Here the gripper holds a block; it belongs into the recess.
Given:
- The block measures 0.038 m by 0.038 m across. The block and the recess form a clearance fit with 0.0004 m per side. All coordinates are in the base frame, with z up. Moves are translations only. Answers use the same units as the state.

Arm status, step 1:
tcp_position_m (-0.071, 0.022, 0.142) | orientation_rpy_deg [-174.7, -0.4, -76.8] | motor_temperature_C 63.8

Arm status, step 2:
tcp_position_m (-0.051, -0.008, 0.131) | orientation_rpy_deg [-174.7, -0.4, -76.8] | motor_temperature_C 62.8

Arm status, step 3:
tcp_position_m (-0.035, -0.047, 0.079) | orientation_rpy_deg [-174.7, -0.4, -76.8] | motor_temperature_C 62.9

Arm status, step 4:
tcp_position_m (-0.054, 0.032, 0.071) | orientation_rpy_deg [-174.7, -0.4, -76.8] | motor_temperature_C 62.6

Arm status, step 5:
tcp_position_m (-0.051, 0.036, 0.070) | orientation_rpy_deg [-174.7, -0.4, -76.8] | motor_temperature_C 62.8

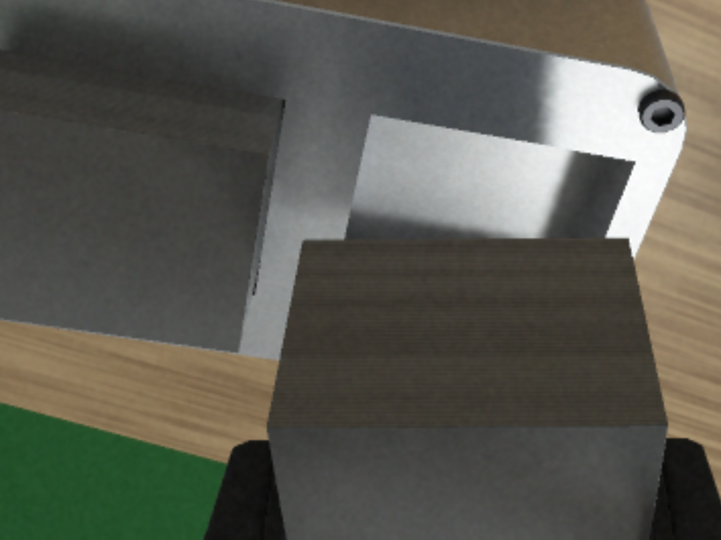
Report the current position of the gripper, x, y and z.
(-0.051, 0.036, 0.070)

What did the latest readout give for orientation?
[-174.7, -0.4, -76.8]

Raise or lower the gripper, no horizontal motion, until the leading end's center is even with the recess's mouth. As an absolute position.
(-0.051, 0.036, 0.044)

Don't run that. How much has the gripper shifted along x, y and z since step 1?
(0.020, 0.014, -0.072)
